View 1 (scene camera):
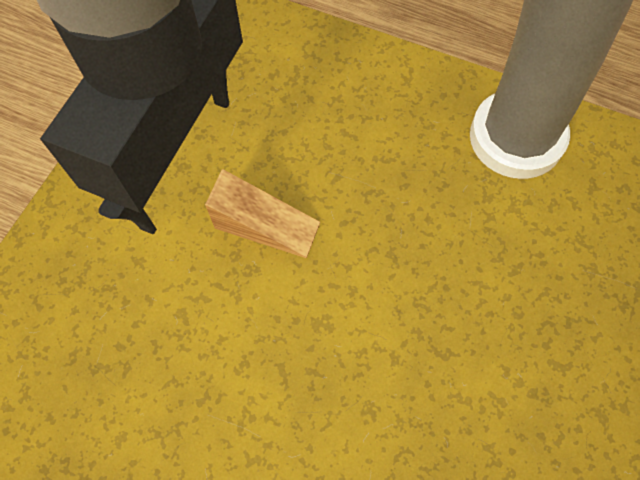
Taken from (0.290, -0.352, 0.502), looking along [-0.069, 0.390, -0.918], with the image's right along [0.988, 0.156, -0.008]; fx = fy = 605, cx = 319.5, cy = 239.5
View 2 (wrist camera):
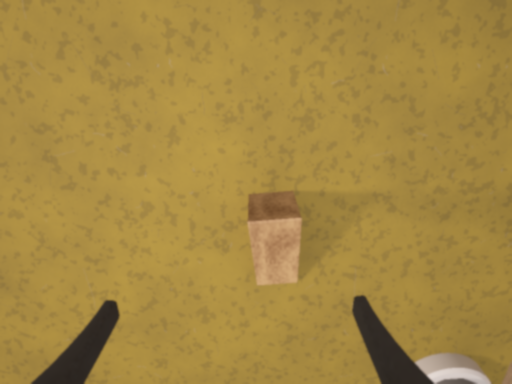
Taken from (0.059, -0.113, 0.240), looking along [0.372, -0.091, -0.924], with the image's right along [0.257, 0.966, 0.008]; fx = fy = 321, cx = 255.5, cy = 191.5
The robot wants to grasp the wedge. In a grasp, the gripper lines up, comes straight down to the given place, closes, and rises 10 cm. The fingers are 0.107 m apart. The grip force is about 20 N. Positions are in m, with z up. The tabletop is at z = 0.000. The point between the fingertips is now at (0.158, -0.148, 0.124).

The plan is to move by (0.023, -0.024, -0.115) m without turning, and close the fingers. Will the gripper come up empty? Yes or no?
Yes
